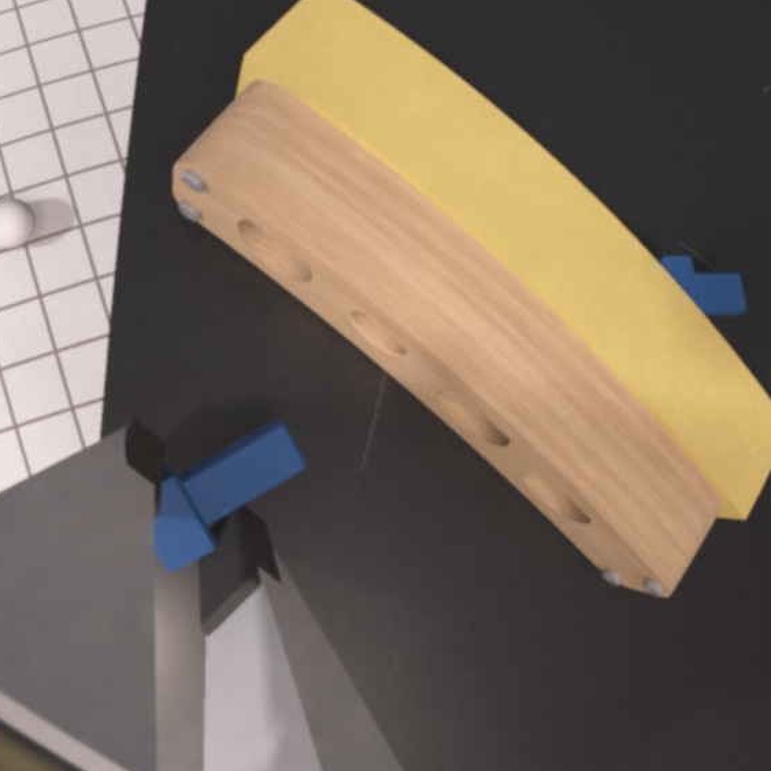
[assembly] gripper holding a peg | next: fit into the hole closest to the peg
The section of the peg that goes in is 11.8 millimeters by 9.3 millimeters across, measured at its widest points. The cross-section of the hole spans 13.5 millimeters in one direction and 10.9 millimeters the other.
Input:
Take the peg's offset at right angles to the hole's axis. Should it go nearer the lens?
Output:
Yes

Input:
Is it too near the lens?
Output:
No

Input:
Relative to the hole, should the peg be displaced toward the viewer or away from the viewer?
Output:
Toward the viewer

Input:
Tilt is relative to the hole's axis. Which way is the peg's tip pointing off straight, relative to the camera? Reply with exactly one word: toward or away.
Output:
away

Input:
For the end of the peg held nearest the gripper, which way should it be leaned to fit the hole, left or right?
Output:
right
